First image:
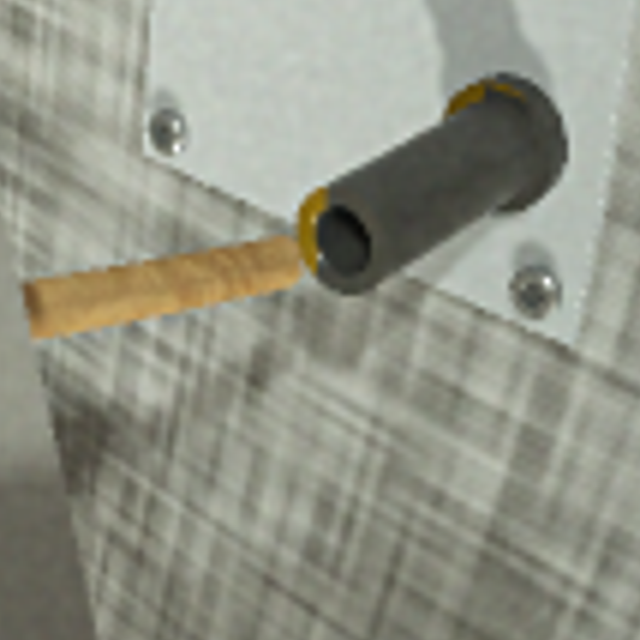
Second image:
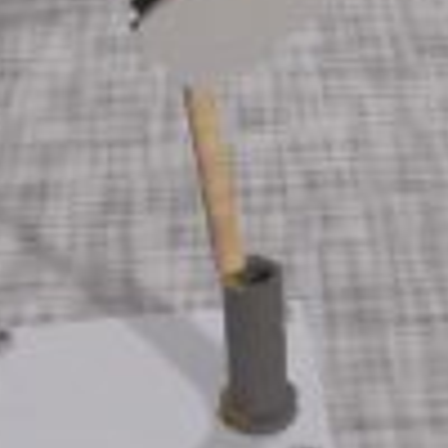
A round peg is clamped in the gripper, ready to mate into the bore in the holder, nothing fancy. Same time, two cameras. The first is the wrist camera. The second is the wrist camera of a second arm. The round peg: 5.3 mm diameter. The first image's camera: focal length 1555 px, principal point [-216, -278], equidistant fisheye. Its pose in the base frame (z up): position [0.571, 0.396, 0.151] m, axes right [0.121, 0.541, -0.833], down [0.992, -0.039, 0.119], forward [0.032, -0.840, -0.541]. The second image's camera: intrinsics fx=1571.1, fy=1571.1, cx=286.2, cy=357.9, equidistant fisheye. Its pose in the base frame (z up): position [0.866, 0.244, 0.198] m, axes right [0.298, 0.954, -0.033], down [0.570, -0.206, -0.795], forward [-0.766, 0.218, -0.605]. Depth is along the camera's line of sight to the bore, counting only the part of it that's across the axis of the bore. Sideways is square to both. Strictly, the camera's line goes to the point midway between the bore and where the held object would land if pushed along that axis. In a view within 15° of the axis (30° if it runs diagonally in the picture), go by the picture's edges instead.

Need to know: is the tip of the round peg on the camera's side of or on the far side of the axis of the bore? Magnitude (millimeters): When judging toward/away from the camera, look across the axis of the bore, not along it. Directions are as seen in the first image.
Far side, 4.7 mm
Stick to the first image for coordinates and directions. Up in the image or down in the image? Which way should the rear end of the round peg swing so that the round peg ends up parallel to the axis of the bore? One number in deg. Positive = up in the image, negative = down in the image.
-12
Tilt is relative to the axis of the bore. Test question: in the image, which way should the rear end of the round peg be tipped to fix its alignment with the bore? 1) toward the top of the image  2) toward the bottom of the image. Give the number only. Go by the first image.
2
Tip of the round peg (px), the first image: [283, 261]
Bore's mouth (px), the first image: [340, 241]
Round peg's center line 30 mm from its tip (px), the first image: [52, 306]
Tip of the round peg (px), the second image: [229, 266]
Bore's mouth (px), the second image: [251, 273]
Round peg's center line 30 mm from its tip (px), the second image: [201, 112]
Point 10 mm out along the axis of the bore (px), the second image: [249, 228]
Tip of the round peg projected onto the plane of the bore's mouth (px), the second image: [231, 283]
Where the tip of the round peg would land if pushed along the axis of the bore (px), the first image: [306, 248]
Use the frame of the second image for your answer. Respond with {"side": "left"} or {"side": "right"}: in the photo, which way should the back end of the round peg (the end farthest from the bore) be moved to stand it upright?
{"side": "right"}
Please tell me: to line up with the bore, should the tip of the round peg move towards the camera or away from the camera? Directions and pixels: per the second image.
Away
